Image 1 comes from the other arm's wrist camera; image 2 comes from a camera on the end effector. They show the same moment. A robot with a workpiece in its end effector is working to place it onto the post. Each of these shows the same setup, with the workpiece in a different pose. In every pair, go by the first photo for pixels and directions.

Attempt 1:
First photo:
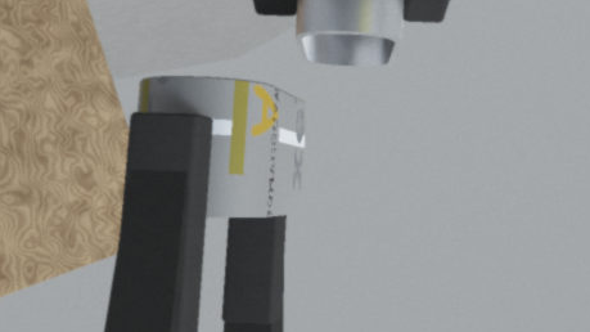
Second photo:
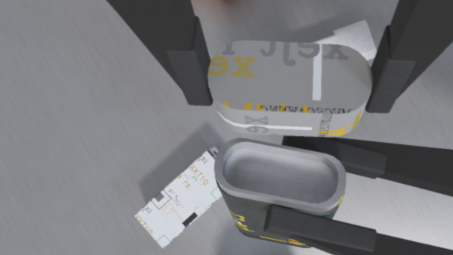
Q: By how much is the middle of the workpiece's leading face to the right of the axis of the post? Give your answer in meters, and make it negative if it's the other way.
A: -0.0240
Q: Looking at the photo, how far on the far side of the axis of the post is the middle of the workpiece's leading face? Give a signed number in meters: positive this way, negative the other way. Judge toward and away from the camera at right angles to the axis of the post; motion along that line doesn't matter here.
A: 0.0030
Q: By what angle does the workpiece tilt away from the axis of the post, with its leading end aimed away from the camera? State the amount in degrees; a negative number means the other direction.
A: 0.0
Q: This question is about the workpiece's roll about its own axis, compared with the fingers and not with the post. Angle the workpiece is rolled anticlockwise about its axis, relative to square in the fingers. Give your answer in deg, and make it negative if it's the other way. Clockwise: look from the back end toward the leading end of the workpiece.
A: 0.0

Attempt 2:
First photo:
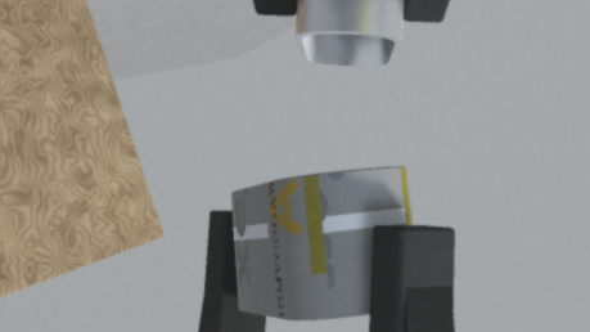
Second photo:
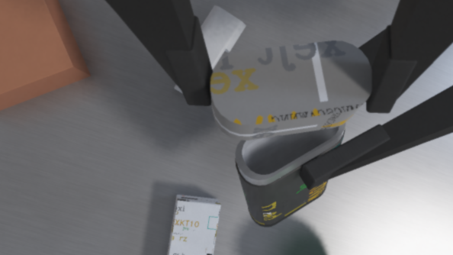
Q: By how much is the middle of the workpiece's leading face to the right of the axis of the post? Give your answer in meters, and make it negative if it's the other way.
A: -0.0060
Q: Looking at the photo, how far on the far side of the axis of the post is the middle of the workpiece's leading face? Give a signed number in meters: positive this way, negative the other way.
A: -0.0004
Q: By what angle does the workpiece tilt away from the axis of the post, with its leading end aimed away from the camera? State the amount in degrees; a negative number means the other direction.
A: 2.0
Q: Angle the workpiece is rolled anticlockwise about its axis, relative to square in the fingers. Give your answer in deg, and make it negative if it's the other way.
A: 12.1

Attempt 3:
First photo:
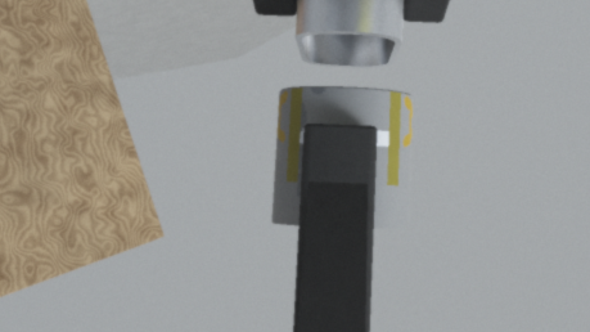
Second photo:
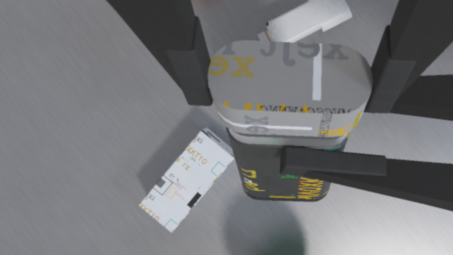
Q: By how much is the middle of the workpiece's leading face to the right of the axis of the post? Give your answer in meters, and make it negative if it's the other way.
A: 0.0000
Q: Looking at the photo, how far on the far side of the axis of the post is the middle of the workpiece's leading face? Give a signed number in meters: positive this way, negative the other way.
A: 0.0000
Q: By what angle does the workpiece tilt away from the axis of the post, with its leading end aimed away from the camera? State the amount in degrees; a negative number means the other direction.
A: 0.0
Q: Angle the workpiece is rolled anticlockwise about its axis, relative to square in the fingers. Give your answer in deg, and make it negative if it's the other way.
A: 0.0

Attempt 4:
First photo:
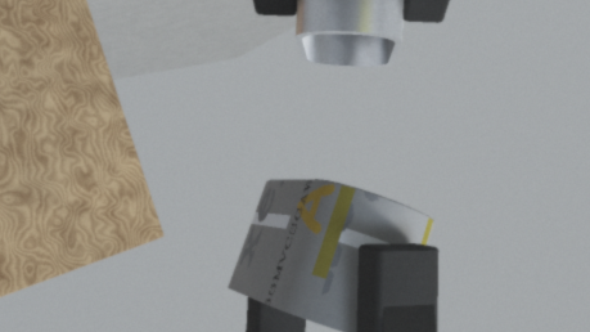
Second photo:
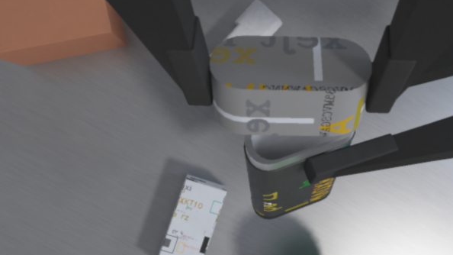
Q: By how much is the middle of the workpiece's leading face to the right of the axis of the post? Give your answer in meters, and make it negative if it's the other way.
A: 0.0006
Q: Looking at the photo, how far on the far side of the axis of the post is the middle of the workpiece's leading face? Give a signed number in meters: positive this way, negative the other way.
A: 0.0072
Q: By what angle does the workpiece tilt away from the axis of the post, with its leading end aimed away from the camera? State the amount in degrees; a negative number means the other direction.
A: 6.9
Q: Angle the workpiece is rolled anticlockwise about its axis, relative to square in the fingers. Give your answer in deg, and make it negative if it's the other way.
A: 2.2

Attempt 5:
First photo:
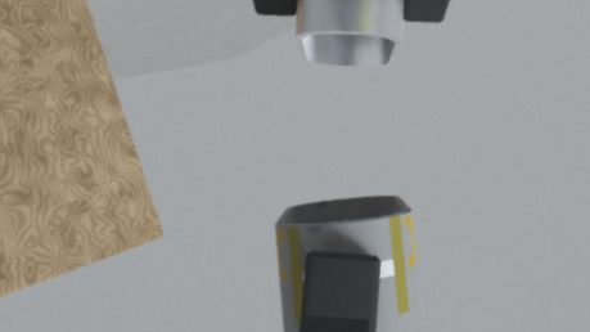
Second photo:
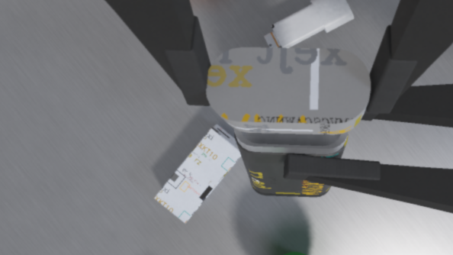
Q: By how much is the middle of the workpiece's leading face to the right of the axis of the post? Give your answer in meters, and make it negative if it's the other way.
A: 0.0004
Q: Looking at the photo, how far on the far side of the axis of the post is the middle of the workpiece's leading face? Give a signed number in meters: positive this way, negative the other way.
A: -0.0004
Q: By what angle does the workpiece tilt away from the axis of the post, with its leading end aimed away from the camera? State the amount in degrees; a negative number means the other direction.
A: -3.5
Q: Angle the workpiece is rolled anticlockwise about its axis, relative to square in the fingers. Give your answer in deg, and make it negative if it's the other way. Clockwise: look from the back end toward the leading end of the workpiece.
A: 0.4

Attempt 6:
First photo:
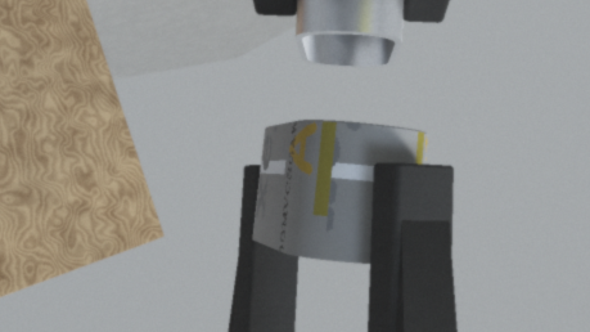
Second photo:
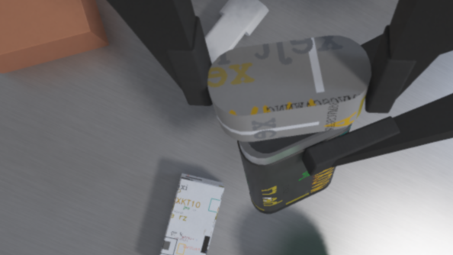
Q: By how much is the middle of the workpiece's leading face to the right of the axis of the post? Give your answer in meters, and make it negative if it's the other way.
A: -0.0009
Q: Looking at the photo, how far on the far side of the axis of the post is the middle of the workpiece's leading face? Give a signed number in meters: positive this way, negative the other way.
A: 0.0029
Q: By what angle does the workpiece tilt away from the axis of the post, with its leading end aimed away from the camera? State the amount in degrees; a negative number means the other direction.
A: 0.0
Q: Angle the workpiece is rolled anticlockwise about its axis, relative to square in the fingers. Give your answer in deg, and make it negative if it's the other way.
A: 10.9
